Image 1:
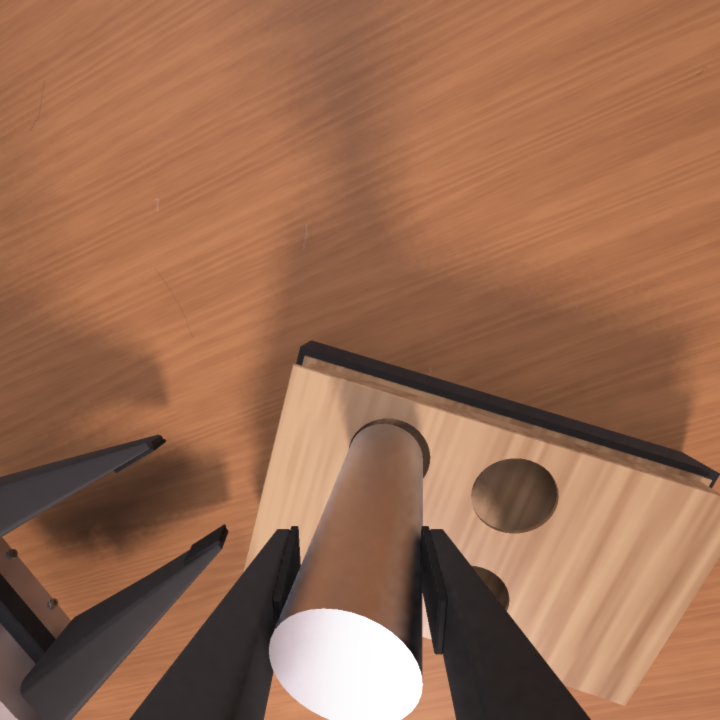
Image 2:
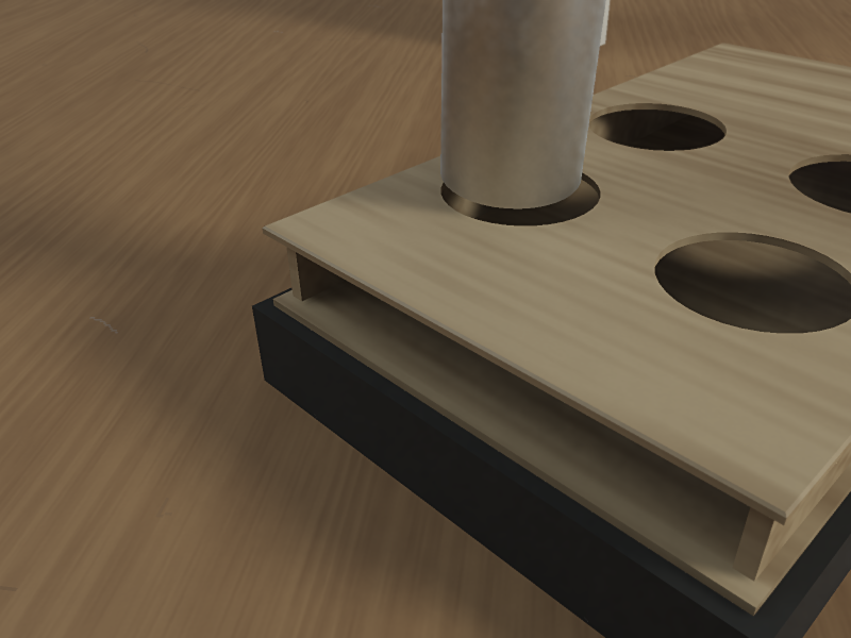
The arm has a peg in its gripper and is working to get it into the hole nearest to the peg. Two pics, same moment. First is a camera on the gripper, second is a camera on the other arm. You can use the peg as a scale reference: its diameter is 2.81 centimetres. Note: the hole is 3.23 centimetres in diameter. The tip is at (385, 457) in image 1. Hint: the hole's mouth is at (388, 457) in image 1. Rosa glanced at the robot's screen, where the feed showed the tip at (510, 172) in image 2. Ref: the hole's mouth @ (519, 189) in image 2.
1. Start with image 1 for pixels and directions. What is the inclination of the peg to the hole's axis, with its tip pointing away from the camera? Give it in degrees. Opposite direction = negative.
-4
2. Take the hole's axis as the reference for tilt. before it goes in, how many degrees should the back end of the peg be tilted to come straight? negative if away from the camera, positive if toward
+4°
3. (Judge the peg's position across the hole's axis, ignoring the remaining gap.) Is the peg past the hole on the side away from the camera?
No
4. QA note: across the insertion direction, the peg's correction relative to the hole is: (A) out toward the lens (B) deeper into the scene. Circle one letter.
B
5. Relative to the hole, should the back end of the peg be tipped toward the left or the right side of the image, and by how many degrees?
Toward the right side, 4 degrees
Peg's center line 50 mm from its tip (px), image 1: (362, 569)
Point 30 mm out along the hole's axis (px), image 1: (385, 504)
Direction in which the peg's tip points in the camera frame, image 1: [0.18, -0.26, 0.95]
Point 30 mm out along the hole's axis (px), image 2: (527, 38)
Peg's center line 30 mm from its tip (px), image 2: (522, 20)
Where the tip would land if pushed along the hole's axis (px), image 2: (509, 190)
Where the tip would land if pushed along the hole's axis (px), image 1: (385, 452)
